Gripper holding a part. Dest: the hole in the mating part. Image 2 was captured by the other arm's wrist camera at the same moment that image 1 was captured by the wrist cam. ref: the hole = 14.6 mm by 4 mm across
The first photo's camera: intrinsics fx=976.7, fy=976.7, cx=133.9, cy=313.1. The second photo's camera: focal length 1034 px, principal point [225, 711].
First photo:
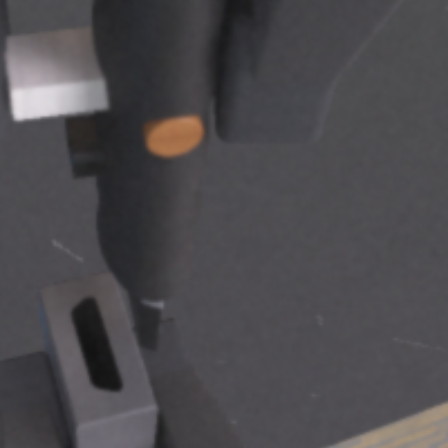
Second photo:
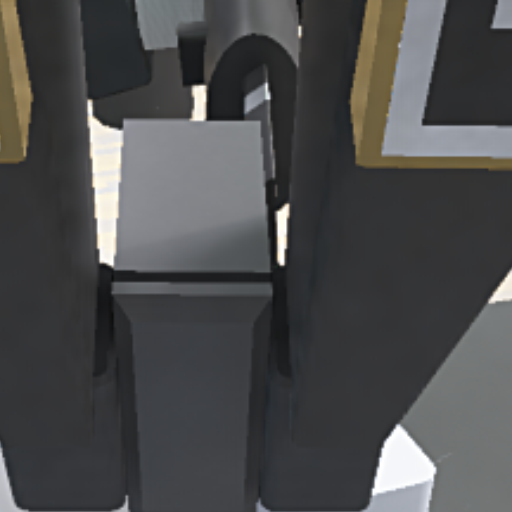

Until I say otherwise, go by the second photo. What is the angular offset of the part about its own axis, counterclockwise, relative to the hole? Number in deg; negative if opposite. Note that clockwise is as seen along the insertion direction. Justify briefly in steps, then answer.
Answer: Across its tip, its midline runs from [253, 245] to [277, 242]
Matched to the hole, that would run from [253, 243] to [277, 244]
So it's rolled about 6° clockwise
Answer: -6

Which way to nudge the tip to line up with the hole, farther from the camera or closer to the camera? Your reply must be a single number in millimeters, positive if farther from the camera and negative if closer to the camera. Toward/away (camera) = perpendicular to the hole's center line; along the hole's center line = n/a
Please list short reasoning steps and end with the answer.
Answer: The second photo: tip at [265, 244], hole at [192, 242]
The first photo: tip at [140, 311], hole at [95, 345]
Let g be the gap along the axis, d the offset away from the second photo's camera, and s the offset to the right in the second photo
s ≈ 6.6 mm
In the second photo it looks -0.1 mm out along the axis: 0.54 g - 0.84 d + 0.05 s = -0.1
In the first photo it looks 4.3 mm out along the axis: 0.44 g + 0.88 d + 0.16 s = 4.3
Solving: g = 2.8 mm, d = 2.3 mm
Answer: -2.3

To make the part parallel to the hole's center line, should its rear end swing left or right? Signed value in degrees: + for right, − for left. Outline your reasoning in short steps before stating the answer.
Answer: Tip at [265, 244]
30 mm back along its center line: [254, 77]
If it were straight, that would be at [254, 77]
The difference has a component of 0.0 px right
At about 9.33 px/mm, that's 0.0 / 9.33 = 0.0 mm
Its rear end leans asin(0.0 / 30) = 0° that way
Answer: 0

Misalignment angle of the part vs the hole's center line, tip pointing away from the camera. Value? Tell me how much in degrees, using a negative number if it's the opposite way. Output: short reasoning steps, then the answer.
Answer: Tip at [265, 244]
30 mm back along its center line: [254, 77]
If it were straight, that would be at [254, 77]
The difference has a component of 0.0 px farther from the camera
At about 9.85 px/mm, that's 0.0 / 9.85 = 0.0 mm
Its rear end leans asin(0.0 / 30) = 0° that way
Answer: 0
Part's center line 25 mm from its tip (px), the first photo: [146, 203]
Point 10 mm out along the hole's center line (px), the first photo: [93, 309]
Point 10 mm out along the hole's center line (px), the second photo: [192, 178]
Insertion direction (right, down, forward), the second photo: [0.02, 0.84, -0.54]
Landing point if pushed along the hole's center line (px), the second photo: [266, 262]
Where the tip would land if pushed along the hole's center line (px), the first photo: [139, 320]
